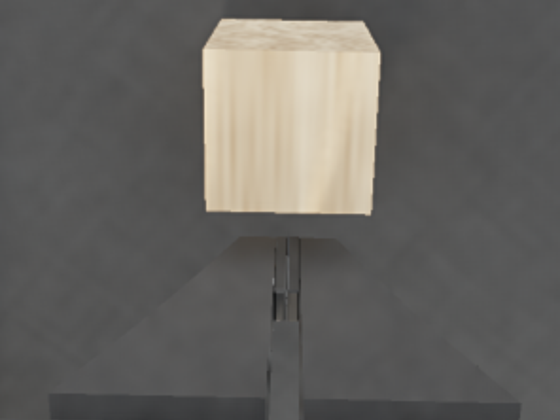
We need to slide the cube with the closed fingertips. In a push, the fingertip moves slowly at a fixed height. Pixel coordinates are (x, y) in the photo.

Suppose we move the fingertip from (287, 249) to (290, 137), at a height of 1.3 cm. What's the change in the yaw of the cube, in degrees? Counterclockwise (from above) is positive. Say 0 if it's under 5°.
0
